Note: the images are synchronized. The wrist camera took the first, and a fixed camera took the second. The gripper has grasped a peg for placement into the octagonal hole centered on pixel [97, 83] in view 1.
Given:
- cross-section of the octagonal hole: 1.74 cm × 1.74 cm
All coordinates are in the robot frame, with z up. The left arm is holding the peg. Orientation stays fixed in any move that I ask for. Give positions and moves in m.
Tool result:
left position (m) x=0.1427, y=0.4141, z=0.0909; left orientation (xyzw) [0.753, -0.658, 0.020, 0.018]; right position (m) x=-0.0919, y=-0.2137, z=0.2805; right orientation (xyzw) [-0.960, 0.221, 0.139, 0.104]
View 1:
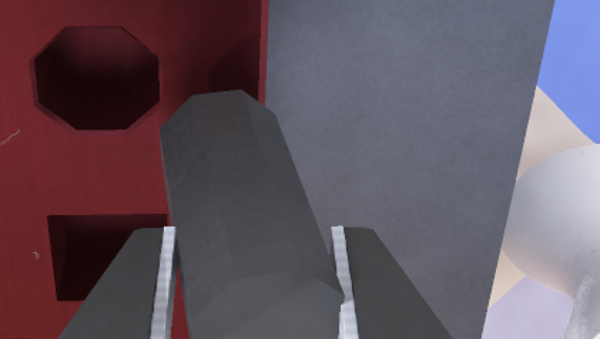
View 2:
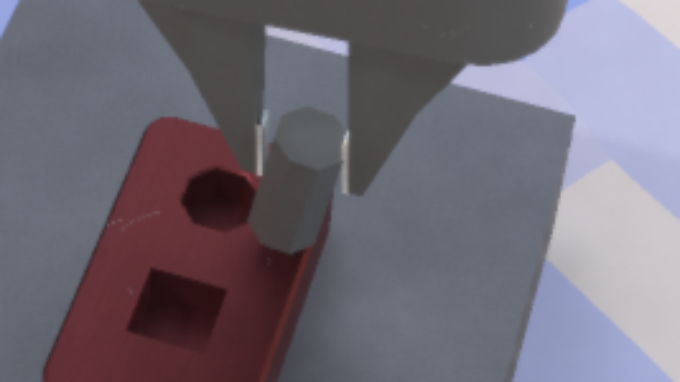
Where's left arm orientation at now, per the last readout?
[0.753, -0.658, 0.020, 0.018]
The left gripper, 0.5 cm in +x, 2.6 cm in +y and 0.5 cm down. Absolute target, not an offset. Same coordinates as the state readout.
x=0.1477, y=0.4401, z=0.0859
